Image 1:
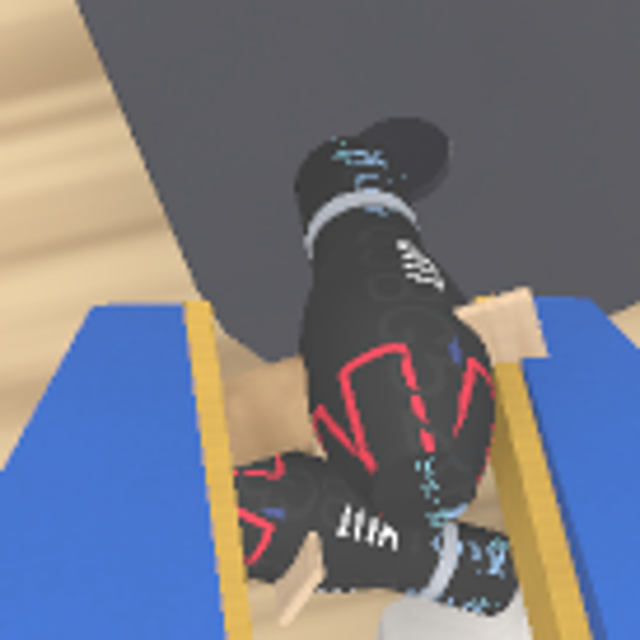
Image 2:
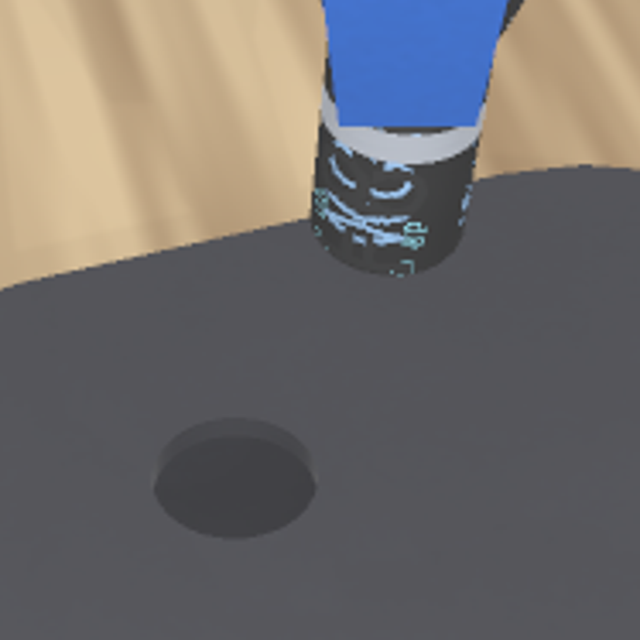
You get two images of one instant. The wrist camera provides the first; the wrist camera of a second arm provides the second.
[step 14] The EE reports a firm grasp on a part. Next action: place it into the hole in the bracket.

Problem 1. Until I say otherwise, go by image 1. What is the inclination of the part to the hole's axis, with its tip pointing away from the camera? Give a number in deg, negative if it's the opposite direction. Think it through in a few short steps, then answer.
Tip at (347, 179)
30 mm back along its center line: (410, 435)
If it were straight, that would be at (408, 455)
The difference has a component of 18.4 px closer to the camera
At about 10.71 px/mm, that's 18.4 / 10.71 = 1.7 mm
Its rear end leans asin(1.7 / 30) = 3° that way, so its tip points farther from the camera
Answer: 3
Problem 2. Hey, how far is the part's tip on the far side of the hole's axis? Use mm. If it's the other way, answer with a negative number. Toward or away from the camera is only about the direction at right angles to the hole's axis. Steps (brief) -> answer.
Image 1: tip at (347, 179), hole at (398, 162)
Image 2: tip at (386, 226), hole at (234, 476)
Let g be the gap along the axis, d the offset away from image 1's camera, and s the offset to the right in image 1
s ≈ -4.3 mm
In image 1 it looks 0.3 mm out along the axis: 0.62 g + 0.79 d + 0.01 s = 0.3
In image 2 it looks 13.3 mm out along the axis: 0.68 g - 0.17 d - 0.71 s = 13.3
Solving: g = 12.7 mm, d = -9.5 mm
Answer: -9.5
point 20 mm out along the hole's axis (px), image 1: (438, 320)
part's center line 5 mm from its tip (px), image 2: (396, 152)
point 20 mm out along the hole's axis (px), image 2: (232, 198)
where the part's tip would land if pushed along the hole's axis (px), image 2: (376, 394)
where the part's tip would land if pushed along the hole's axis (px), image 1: (325, 84)
